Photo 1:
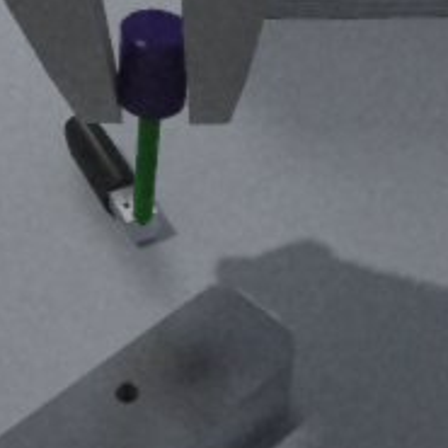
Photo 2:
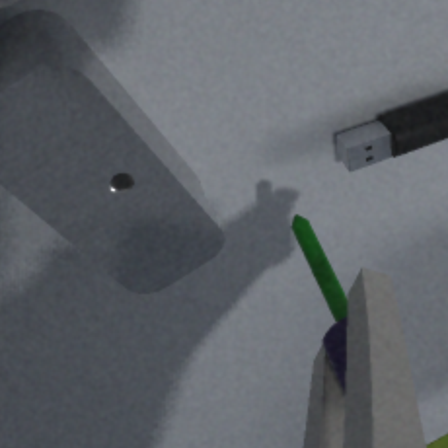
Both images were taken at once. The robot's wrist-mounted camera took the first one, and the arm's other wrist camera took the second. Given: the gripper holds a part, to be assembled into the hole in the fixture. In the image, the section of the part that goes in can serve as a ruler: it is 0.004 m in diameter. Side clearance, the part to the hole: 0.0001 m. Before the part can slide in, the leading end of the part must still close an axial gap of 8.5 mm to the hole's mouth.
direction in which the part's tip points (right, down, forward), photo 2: [-0.40, -0.73, 0.56]
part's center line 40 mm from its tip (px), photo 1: (155, 48)
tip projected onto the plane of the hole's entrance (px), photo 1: (144, 253)
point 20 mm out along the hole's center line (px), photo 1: (118, 322)
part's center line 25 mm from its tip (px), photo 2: (341, 310)
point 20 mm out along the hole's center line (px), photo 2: (146, 252)
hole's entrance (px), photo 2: (121, 182)
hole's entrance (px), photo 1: (127, 392)
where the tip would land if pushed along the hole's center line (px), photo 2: (282, 191)
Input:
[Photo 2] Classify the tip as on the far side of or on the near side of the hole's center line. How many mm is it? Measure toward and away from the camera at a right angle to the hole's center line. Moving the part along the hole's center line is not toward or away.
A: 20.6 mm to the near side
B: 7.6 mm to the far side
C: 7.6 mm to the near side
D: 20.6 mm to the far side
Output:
D
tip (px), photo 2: (296, 216)
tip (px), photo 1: (141, 224)
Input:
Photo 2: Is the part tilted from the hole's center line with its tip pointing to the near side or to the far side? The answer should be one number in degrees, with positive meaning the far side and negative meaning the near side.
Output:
-6
